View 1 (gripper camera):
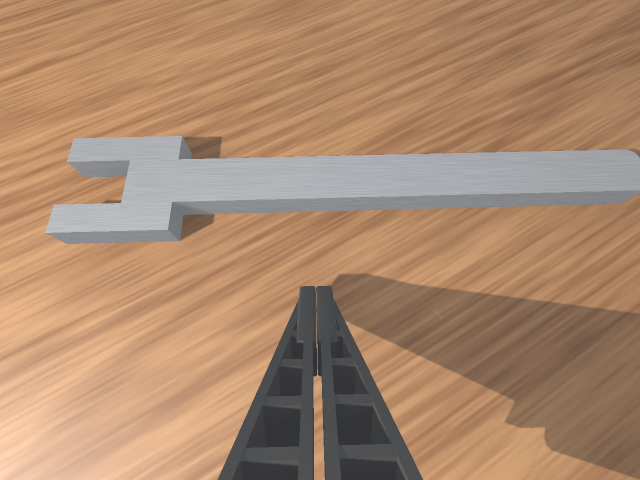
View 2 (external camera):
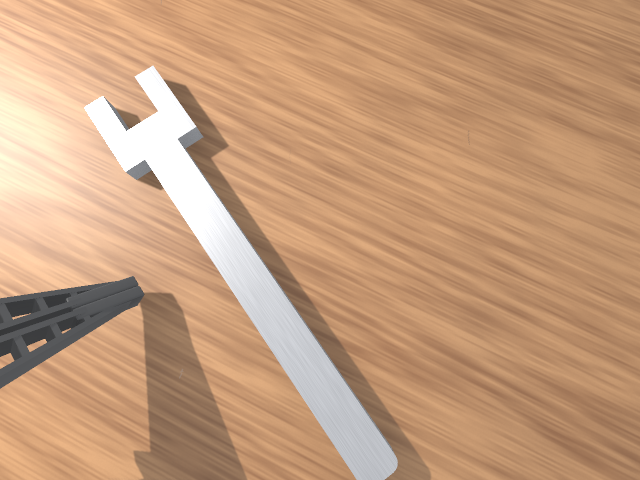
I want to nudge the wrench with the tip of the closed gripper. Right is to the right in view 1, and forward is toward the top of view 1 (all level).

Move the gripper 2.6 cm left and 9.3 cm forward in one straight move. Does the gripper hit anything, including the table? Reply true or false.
true
